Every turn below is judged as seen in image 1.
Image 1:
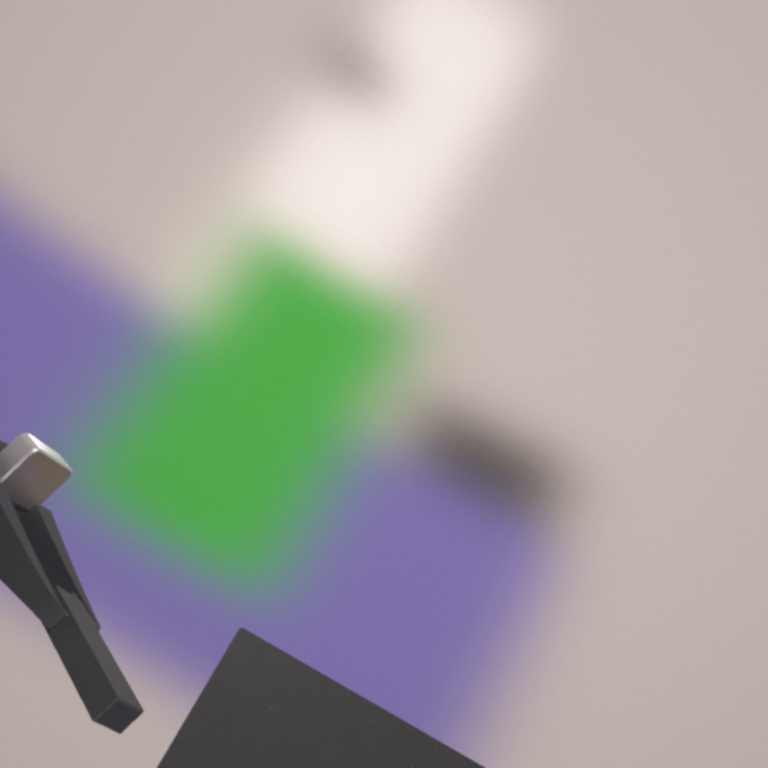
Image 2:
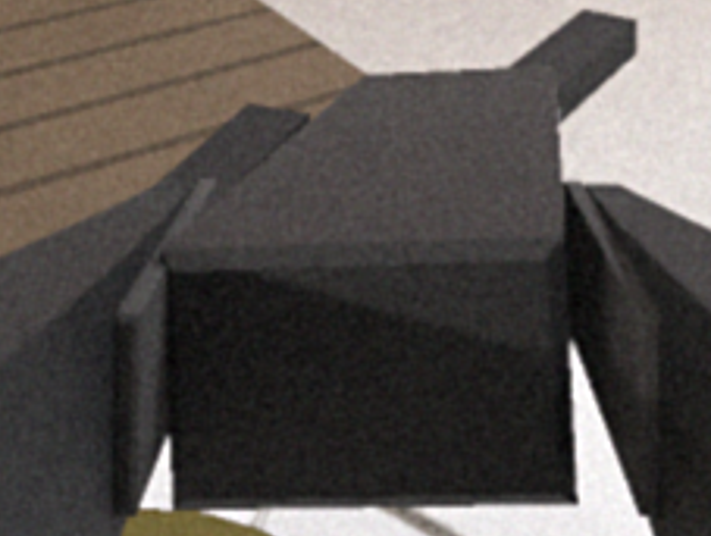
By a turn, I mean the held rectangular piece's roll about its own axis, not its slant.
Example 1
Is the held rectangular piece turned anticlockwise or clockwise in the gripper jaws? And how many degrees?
Clockwise, 3.8 deg
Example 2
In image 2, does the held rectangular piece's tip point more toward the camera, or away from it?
Away
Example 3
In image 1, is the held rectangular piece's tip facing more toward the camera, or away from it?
Toward
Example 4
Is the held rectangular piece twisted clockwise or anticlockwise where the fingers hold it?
Clockwise
